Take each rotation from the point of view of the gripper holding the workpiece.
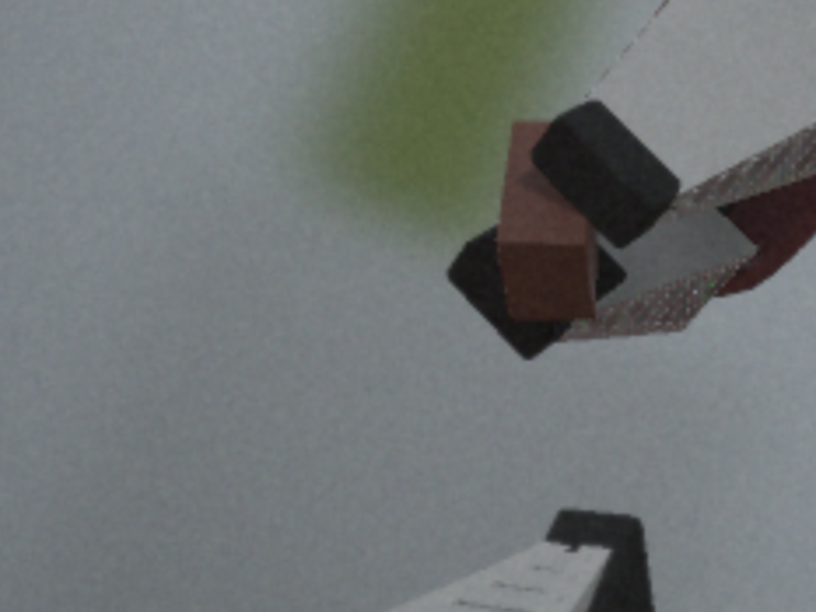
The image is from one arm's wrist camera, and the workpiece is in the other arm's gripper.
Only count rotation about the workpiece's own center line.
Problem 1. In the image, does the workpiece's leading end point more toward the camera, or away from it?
Toward

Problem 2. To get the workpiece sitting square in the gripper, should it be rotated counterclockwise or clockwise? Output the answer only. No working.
Counterclockwise

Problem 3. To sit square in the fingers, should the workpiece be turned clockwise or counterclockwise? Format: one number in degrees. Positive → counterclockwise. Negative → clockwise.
32
